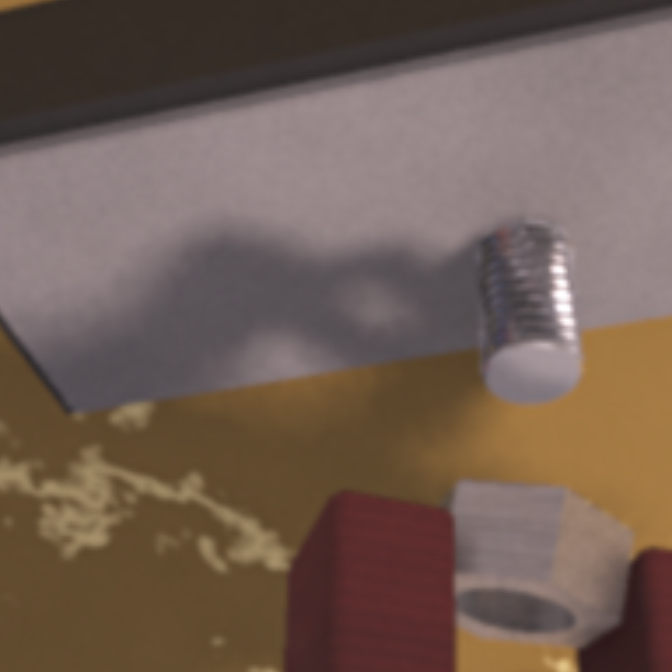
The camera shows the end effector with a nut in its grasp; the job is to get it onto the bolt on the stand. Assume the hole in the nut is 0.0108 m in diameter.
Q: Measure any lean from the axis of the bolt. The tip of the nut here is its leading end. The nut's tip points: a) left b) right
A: b
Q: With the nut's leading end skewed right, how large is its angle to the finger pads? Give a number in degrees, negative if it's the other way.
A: 7
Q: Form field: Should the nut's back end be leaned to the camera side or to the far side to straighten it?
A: The back end should be leaned 9° to the camera side.
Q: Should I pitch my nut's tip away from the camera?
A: Yes.
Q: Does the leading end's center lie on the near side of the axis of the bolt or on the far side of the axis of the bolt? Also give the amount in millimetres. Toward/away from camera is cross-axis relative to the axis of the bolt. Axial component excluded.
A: 5.3 mm to the near side
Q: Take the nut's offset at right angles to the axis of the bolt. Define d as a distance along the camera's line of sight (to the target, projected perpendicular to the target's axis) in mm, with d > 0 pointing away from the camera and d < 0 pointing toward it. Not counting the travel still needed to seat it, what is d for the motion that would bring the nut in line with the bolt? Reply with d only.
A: 5.3
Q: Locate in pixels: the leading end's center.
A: [530, 521]
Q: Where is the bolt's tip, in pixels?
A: [532, 376]
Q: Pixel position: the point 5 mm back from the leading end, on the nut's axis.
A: [520, 573]
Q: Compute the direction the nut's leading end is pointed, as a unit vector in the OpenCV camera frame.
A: [0.19, -0.93, 0.31]
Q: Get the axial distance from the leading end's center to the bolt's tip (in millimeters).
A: 19.8
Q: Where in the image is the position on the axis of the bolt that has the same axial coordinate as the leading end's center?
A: [543, 551]
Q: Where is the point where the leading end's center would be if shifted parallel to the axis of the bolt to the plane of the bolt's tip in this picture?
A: [520, 342]
